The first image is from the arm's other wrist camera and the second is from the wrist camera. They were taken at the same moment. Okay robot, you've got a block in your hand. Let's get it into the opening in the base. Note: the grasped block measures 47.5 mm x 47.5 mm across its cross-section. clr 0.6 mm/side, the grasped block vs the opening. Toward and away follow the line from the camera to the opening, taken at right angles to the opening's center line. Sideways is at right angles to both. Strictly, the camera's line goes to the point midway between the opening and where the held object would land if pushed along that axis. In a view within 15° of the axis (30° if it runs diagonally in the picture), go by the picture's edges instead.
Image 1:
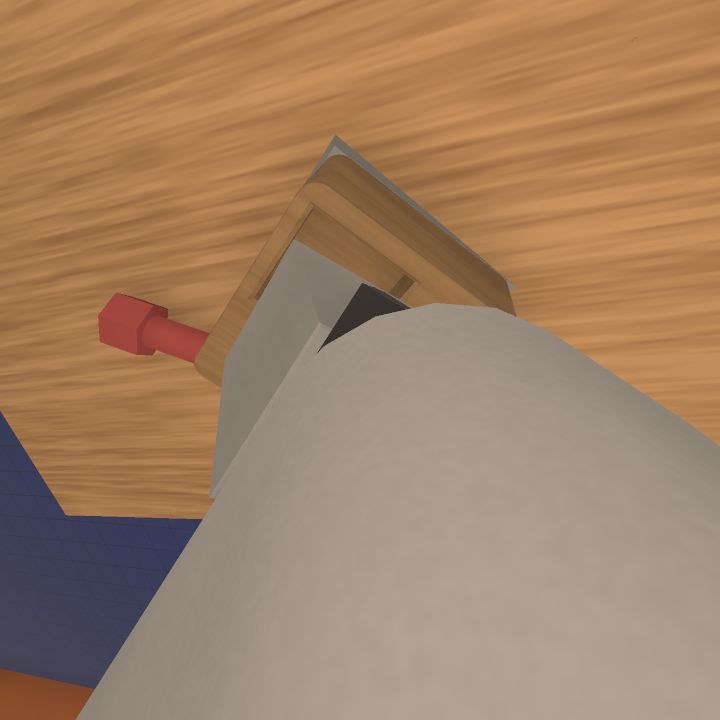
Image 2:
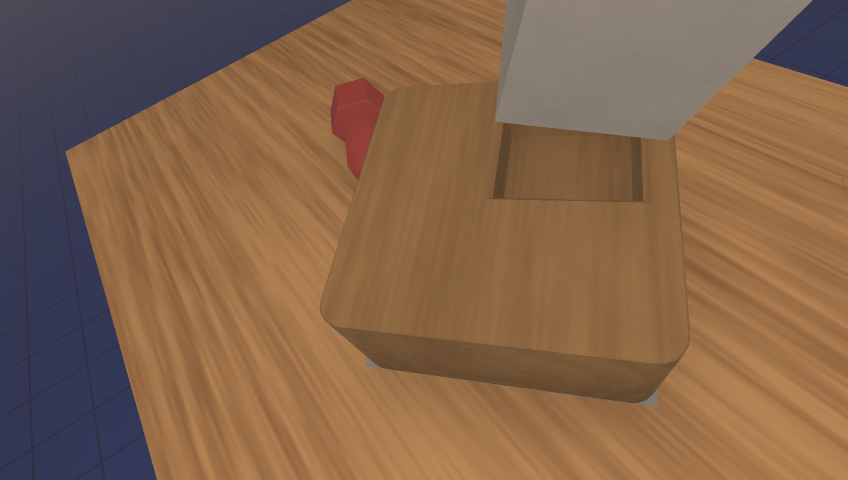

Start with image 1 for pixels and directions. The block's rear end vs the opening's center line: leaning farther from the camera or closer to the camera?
closer
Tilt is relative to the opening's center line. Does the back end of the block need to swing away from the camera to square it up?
Yes
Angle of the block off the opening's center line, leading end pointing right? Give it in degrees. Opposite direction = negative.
-15
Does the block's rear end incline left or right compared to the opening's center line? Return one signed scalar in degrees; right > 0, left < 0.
15
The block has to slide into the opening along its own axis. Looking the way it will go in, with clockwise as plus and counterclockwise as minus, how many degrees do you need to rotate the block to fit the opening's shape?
+2°
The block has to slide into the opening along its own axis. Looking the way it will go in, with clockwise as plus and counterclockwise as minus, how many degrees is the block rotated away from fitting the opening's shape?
-2°
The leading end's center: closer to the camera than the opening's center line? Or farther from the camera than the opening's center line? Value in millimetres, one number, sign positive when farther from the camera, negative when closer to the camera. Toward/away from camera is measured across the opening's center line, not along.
-3.2
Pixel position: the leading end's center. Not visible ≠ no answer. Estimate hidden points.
[320, 332]
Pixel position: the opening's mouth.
[330, 292]
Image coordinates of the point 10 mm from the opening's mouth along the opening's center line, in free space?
[326, 303]
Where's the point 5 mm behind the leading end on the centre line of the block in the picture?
[321, 338]
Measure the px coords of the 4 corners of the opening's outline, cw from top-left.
[312, 208], [414, 283], [346, 361], [252, 300]
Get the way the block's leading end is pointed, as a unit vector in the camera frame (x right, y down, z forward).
[-0.19, -0.46, 0.87]
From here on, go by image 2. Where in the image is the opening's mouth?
[567, 139]
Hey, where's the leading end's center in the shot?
[583, 59]
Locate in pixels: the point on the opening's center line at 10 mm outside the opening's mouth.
[568, 120]
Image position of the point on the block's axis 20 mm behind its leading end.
[608, 7]
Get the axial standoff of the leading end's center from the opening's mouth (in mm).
36.1 mm
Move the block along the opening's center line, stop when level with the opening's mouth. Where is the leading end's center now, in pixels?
[578, 142]
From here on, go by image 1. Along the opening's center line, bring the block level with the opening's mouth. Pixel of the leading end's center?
[337, 287]
